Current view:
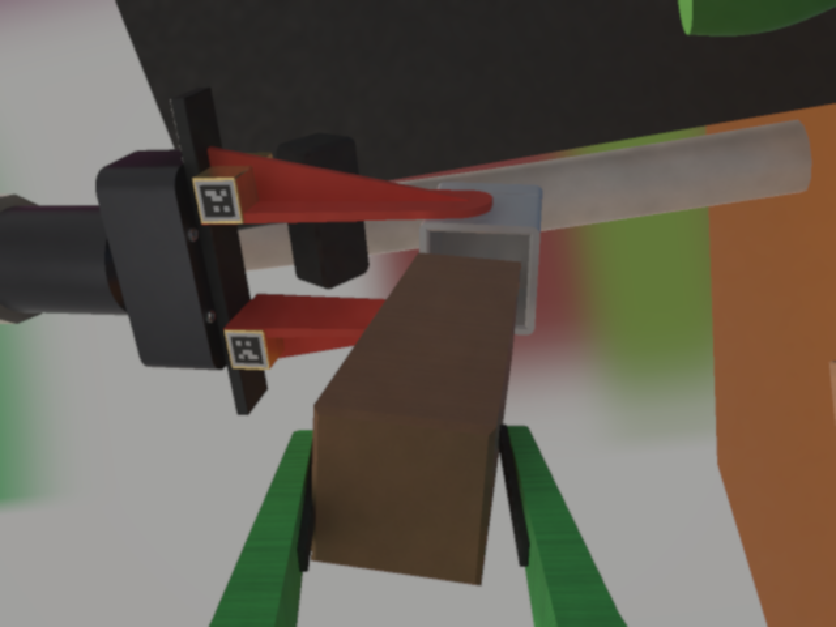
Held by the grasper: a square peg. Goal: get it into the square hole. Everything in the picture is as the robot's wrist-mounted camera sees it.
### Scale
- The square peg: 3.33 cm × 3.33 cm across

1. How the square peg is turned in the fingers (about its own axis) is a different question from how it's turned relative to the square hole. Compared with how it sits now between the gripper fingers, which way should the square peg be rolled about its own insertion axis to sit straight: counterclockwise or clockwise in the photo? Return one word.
counterclockwise
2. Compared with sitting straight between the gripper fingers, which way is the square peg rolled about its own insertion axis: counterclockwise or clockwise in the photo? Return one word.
clockwise
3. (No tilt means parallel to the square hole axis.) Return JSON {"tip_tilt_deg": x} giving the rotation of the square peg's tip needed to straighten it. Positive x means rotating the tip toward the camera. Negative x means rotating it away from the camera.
{"tip_tilt_deg": 9}
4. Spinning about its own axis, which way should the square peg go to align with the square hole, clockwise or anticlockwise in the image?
It should go anticlockwise.
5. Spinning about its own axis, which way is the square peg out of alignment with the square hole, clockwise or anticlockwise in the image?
It's out clockwise.
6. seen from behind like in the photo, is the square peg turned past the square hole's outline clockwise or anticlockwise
clockwise
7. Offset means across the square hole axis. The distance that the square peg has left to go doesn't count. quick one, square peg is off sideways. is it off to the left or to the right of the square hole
to the left
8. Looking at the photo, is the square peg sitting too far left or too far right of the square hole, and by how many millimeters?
Too far left, 2.0 mm
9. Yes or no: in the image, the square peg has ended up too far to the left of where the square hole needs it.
Yes
